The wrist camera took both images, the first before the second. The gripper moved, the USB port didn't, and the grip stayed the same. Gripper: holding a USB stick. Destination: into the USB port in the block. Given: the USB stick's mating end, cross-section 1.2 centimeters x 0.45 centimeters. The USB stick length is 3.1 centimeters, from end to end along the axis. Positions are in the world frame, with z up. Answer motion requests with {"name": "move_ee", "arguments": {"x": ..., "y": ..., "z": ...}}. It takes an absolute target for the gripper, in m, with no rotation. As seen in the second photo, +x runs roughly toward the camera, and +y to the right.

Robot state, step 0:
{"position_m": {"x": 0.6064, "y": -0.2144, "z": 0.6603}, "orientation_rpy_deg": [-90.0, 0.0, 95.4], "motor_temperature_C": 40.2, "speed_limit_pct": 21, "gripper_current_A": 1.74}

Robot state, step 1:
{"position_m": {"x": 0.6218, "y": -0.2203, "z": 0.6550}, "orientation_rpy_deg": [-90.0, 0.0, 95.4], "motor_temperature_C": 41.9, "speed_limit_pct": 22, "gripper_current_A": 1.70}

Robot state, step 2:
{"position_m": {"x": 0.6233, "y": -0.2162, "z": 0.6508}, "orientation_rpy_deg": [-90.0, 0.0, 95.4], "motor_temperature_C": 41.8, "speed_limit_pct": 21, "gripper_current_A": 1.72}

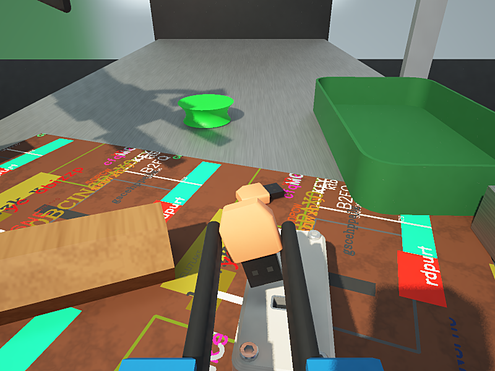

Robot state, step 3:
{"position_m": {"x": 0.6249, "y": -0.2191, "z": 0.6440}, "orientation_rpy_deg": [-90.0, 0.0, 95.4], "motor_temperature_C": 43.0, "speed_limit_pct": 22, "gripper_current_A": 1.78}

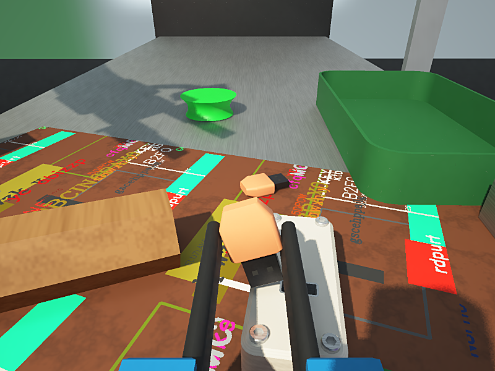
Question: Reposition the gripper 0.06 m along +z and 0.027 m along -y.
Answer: {"name": "move_ee", "arguments": {"x": 0.6249, "y": -0.2461, "z": 0.7040}}
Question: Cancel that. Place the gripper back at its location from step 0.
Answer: {"name": "move_ee", "arguments": {"x": 0.6064, "y": -0.2144, "z": 0.6603}}
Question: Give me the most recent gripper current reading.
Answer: 1.78 A
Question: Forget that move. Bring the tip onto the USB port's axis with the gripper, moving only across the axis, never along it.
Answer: {"name": "move_ee", "arguments": {"x": 0.6230, "y": -0.2076, "z": 0.6440}}
